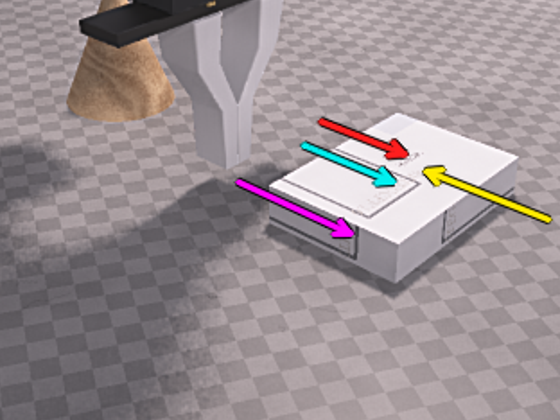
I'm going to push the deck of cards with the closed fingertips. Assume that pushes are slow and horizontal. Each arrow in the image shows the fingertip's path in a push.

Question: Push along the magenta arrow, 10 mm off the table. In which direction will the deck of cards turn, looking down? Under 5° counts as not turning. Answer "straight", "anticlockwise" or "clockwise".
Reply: anticlockwise
